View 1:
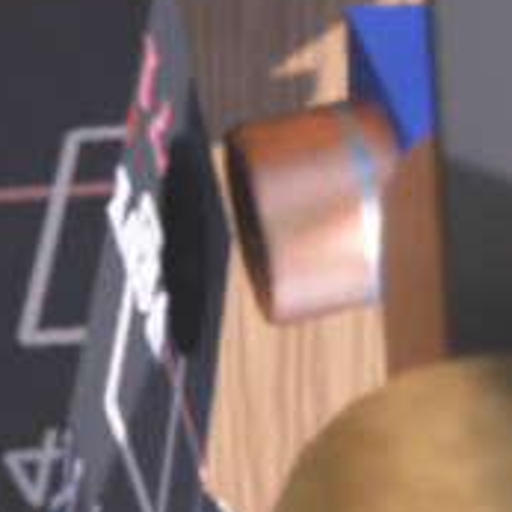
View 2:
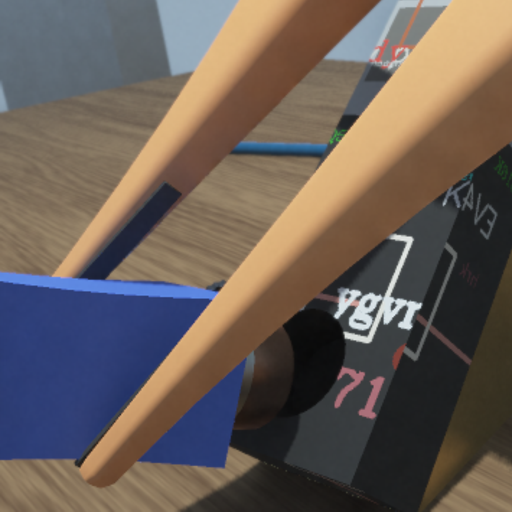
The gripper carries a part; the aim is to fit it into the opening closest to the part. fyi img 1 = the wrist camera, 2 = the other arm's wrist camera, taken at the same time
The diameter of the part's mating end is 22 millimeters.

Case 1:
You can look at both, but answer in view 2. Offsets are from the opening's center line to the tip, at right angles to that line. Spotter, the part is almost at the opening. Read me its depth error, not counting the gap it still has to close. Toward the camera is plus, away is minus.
-2.3 mm
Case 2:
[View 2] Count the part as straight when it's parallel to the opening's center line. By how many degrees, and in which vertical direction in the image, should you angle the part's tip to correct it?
21° down
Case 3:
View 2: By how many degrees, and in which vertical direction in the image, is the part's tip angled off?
21° up
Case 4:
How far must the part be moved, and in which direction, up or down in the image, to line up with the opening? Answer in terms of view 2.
5.5 mm up
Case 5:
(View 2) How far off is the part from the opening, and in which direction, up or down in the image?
5.5 mm down
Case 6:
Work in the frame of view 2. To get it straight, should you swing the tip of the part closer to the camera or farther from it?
farther
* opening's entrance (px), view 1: (185, 245)
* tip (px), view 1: (247, 227)
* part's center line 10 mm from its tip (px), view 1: (337, 205)
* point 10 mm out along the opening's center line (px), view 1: (281, 238)
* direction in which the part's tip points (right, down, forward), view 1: [-0.94, 0.19, -0.27]
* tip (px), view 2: (258, 371)
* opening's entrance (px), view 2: (296, 361)
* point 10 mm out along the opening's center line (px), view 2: (267, 342)
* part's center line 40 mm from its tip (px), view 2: (61, 360)
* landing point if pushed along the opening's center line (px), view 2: (274, 381)
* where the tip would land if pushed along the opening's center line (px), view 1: (196, 230)
